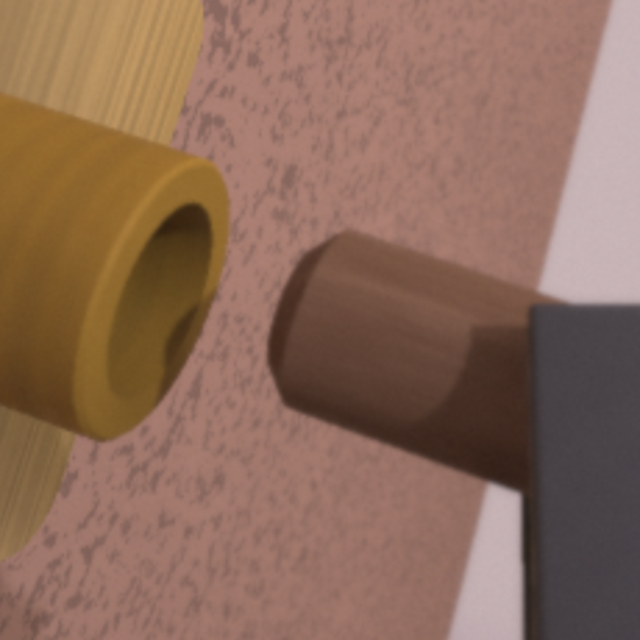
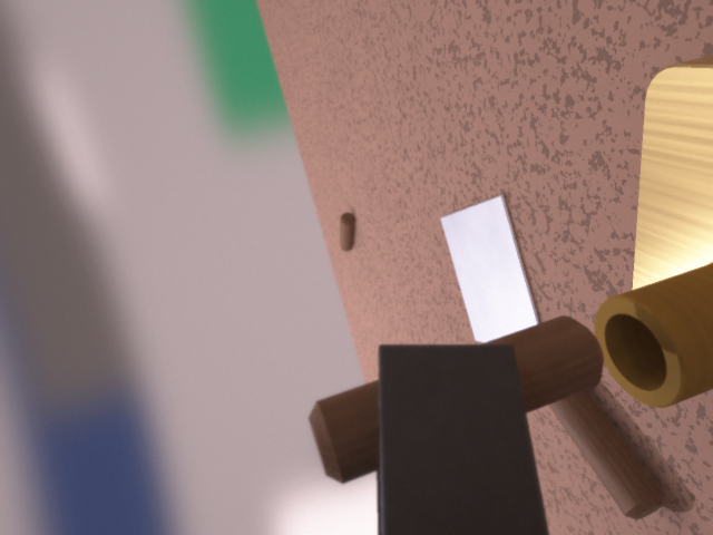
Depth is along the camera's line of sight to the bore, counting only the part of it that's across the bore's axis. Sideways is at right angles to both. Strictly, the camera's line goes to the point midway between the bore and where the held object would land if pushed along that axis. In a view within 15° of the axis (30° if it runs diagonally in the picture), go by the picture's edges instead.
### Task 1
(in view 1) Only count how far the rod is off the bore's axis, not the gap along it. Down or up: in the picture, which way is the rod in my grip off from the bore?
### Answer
up

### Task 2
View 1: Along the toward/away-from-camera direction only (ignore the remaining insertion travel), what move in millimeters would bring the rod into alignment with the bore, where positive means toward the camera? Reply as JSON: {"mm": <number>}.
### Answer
{"mm": 2}
